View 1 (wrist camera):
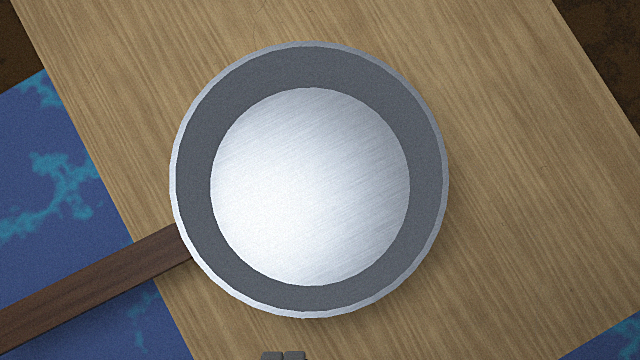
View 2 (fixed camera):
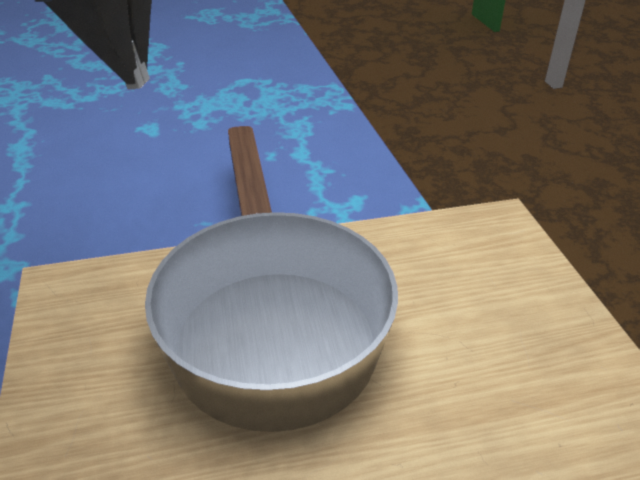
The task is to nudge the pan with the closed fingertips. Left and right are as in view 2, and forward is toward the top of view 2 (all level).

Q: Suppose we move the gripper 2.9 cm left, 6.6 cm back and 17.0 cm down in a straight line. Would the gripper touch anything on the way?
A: No
